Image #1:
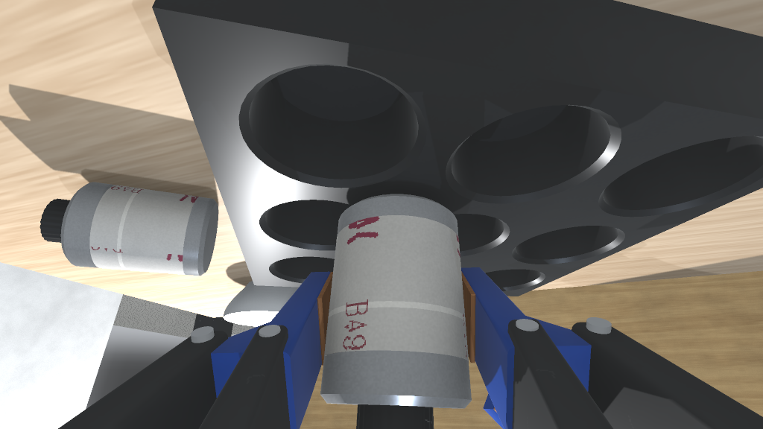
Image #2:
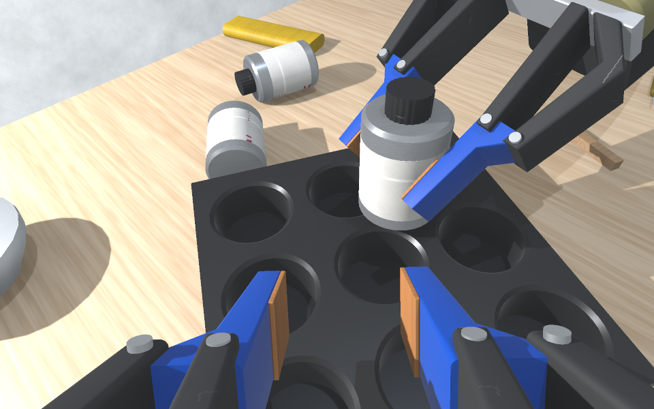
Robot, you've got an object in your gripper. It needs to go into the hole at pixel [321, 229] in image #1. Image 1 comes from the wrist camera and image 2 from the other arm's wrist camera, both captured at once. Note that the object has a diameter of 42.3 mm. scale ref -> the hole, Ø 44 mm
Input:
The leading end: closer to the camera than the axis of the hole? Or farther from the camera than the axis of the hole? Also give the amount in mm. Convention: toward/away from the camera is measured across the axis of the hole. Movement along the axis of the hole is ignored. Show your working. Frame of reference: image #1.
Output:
Image #1: leading end at [397, 222], hole at [321, 229]
Image #2: leading end at [396, 204], hole at [345, 187]
Let g be the gap along the axis, d the offset away from image #1's camera, and s the offset to the right in image #1
s ≈ 29.1 mm
In image #1 it looks -4.1 mm out along the axis: 0.91 g + 0.41 d - 0.05 s = -4.1
In image #2 it looks 28.1 mm across the axis (right is positive): -0.89 d + 0.45 s = 28.1
Solving: g = 4.7 mm, d = -16.9 mm
Answer: closer, 16.9 mm
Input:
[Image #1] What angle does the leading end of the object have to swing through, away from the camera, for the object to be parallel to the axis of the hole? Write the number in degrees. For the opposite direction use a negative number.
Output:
-2
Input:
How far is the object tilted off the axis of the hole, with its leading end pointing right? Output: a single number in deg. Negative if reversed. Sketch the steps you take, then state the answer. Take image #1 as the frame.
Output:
Leading end at [397, 222]
50 mm back along its center line: [395, 373]
If it were straight, that would be at [403, 373]
The difference has a component of 8.8 px left
At about 3.37 px/mm, that's 8.8 / 3.37 = 2.6 mm
Its back end leans asin(2.6 / 50) = 3° that way, so its leading end points right
Answer: 3
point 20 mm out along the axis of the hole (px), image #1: [318, 276]
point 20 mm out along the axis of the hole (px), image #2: [345, 162]
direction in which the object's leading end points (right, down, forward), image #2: [0.03, 0.72, 0.69]
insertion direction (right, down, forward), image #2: [0.04, 0.68, 0.73]
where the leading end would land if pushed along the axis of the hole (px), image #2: [396, 210]
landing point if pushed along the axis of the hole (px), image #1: [397, 210]
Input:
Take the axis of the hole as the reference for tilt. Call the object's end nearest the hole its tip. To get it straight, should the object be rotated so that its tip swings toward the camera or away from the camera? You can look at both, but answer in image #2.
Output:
Away from the camera
